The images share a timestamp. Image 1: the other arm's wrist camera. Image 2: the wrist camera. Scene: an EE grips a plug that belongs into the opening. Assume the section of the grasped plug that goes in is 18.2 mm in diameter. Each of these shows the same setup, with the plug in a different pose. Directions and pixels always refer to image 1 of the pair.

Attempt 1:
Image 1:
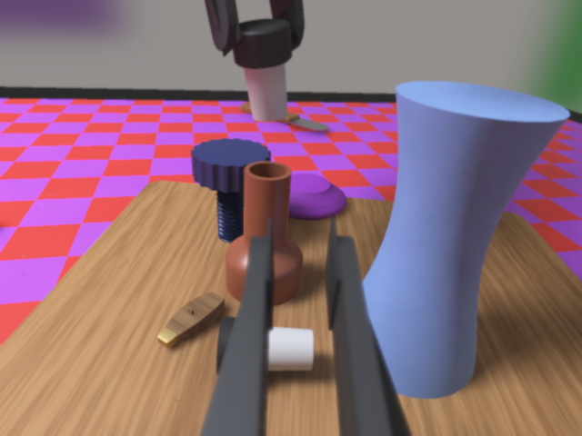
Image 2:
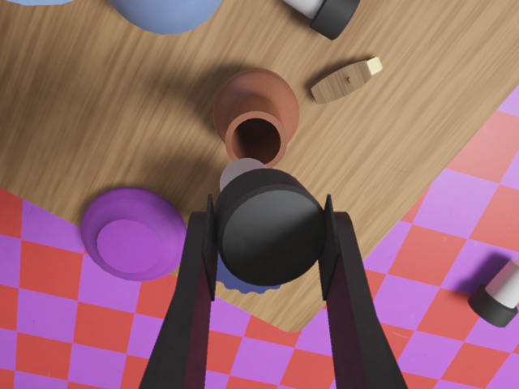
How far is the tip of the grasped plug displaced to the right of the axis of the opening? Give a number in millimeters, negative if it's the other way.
0
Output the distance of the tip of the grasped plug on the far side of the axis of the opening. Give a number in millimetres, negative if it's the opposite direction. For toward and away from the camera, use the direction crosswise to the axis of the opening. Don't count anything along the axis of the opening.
7

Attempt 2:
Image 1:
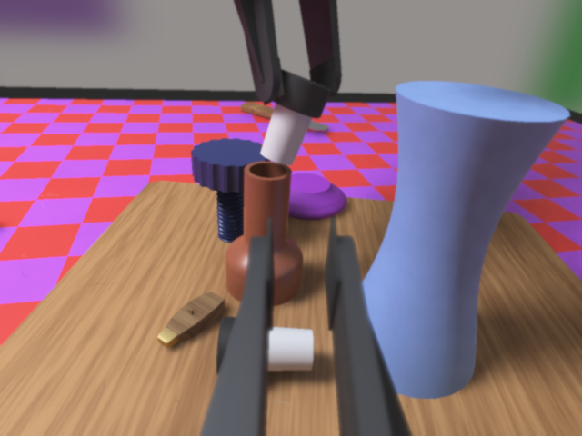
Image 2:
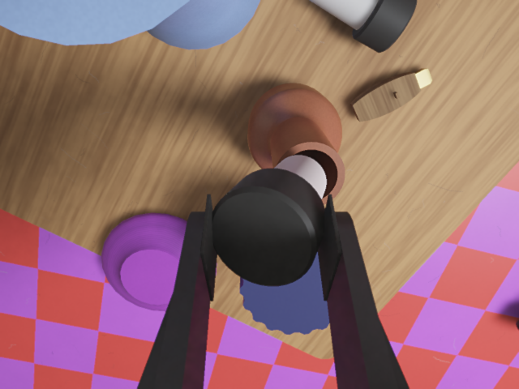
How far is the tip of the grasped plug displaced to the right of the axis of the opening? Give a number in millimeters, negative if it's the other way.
4
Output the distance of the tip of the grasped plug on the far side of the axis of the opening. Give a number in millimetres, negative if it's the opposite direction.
1

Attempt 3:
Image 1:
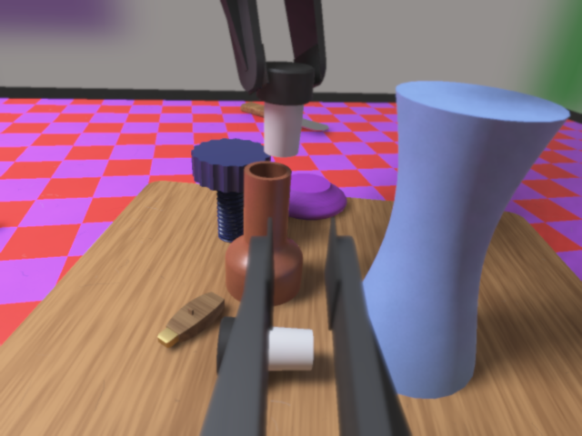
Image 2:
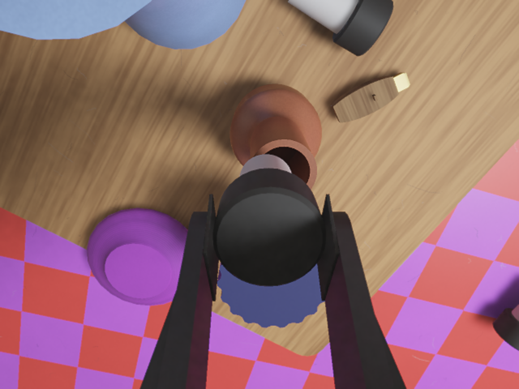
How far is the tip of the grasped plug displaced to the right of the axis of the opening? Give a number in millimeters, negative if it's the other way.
6
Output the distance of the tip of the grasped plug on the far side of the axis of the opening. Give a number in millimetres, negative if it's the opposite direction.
2

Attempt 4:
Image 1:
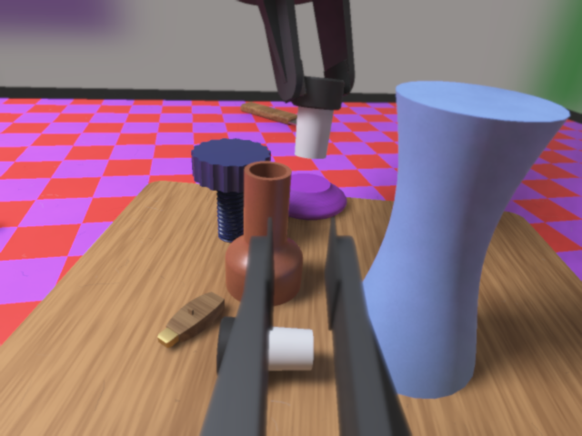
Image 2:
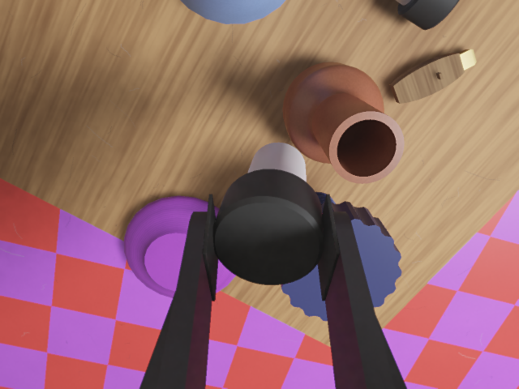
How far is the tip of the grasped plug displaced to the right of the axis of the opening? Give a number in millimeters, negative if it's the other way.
21
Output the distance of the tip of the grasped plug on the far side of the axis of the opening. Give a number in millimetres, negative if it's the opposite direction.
19

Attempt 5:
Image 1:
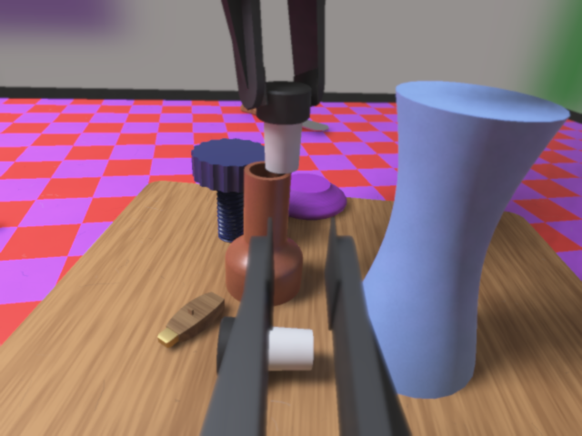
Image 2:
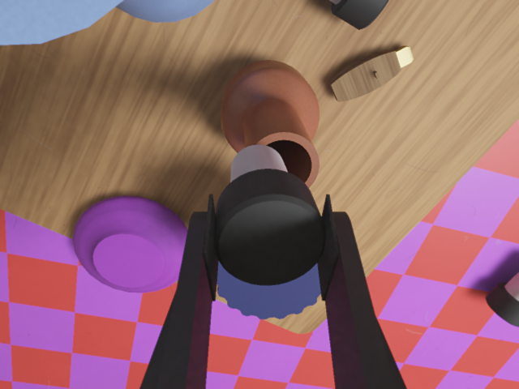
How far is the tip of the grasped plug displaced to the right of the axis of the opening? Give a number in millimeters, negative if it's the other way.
7
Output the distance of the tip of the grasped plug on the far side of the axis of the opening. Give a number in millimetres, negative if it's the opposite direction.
4
